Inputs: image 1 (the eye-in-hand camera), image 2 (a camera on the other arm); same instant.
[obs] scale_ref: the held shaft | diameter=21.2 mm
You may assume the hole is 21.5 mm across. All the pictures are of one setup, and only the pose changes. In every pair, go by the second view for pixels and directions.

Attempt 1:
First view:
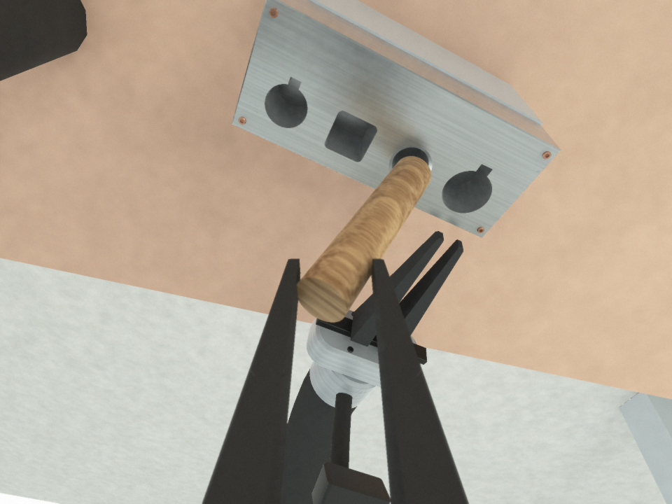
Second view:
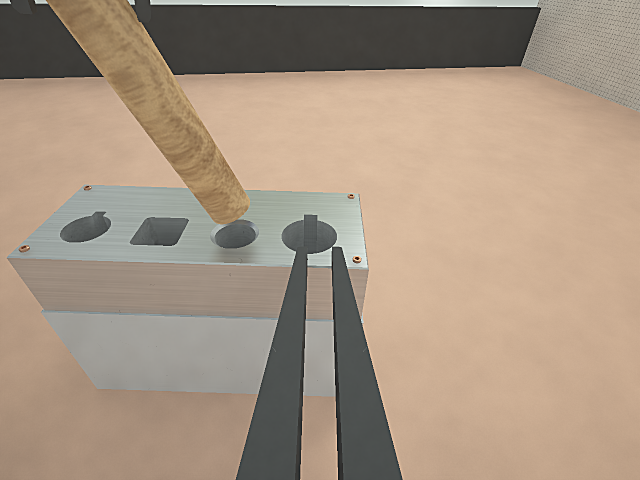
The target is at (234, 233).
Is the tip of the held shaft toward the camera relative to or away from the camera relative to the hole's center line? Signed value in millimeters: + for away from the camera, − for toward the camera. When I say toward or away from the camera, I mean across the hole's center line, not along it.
2

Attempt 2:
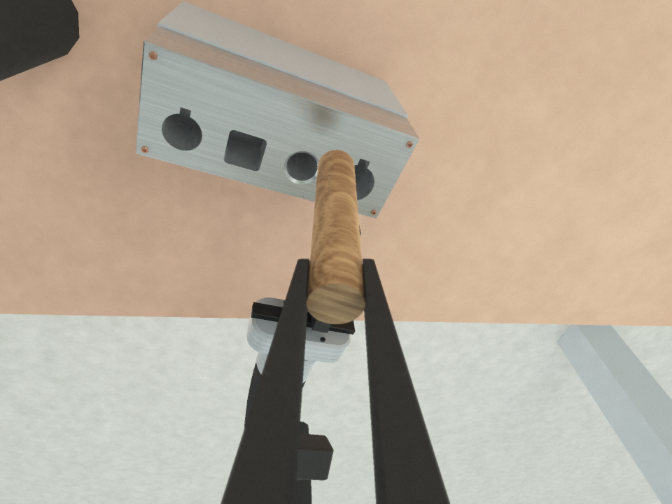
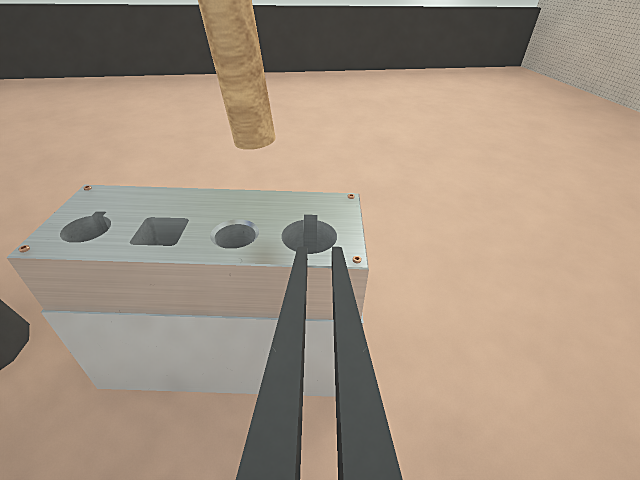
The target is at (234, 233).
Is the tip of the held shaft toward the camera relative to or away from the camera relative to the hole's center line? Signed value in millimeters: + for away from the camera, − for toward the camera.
23

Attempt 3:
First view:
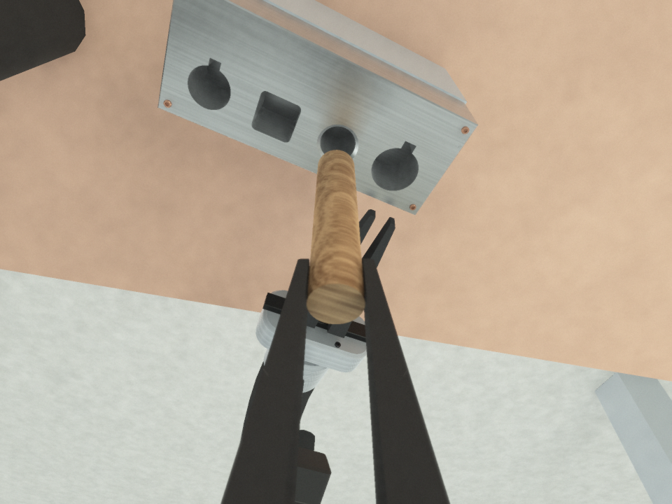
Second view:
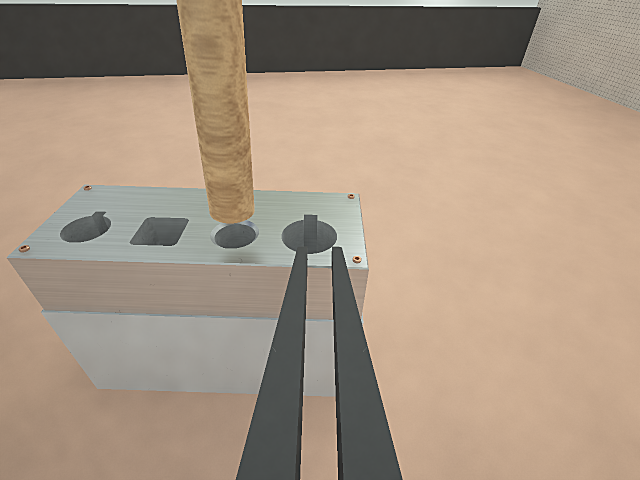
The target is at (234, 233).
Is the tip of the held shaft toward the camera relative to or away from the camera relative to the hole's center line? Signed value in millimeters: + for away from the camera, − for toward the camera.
-6

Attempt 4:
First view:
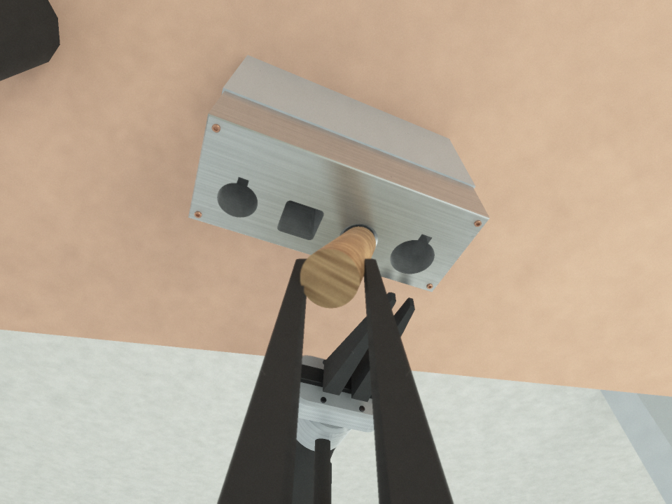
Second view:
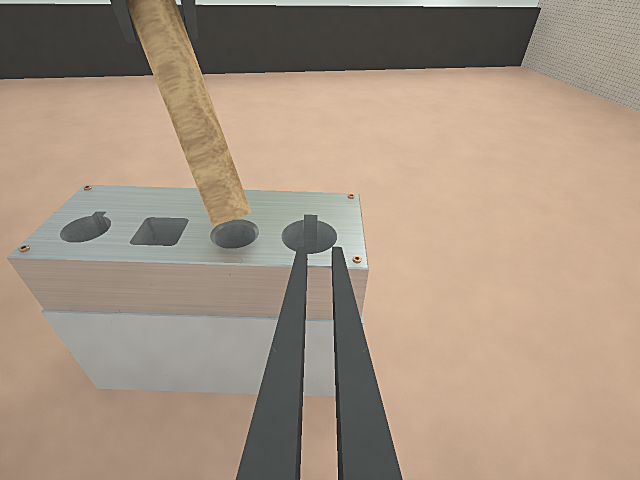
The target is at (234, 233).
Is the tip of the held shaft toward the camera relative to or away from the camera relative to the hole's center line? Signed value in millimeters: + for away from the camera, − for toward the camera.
3

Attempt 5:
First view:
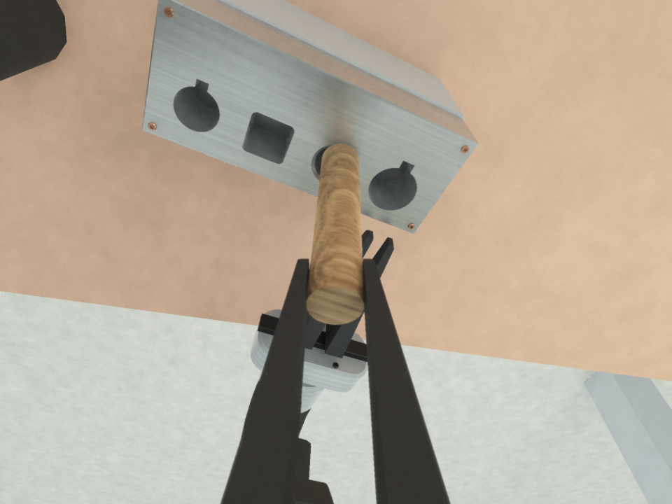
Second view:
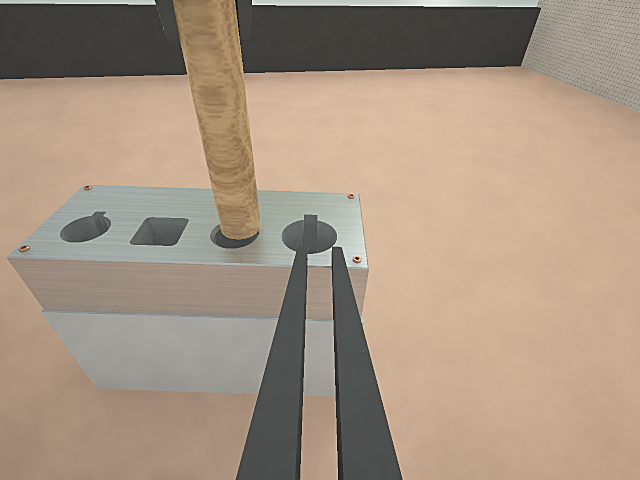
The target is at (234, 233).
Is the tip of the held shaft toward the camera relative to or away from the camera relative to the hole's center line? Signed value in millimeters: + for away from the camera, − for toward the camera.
4

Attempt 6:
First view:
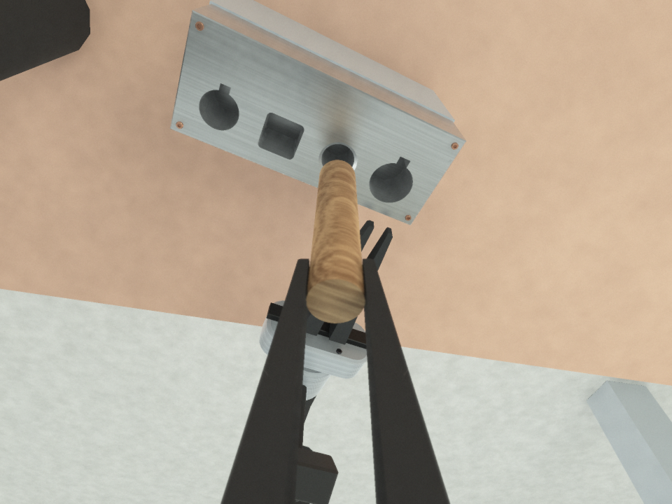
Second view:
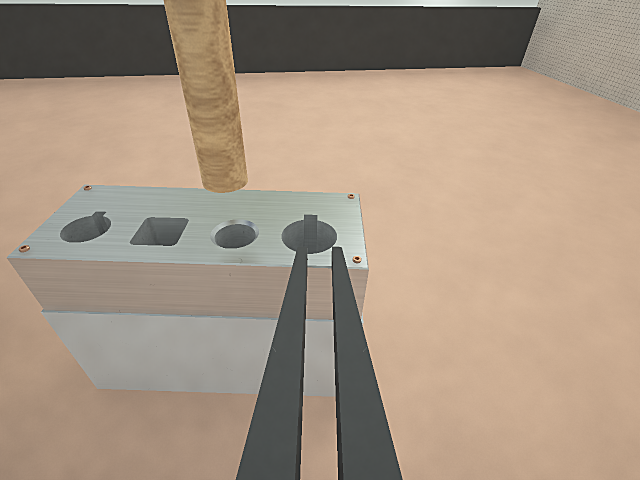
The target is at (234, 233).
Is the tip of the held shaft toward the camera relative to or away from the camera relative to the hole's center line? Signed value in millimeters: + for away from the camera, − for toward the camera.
3
